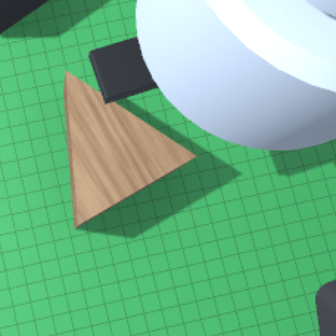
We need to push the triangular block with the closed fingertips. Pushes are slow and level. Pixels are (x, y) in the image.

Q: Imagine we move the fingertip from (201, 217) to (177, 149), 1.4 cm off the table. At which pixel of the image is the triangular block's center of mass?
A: (109, 156)

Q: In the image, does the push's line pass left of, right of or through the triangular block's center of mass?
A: Right of it

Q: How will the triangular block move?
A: It slides, and turns counterclockwise by about 25° (seen from above).
